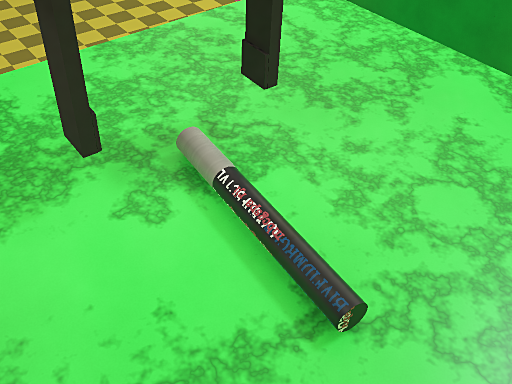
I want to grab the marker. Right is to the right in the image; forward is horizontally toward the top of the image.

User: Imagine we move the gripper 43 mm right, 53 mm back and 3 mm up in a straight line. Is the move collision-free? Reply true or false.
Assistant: true
